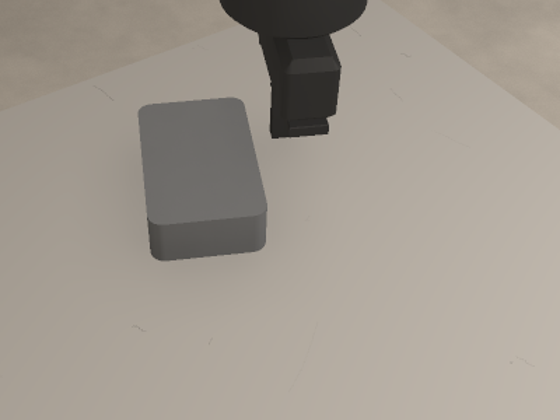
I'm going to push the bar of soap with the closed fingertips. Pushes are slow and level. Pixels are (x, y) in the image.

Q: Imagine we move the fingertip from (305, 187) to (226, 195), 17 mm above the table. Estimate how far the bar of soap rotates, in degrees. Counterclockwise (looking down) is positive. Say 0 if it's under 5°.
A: -20
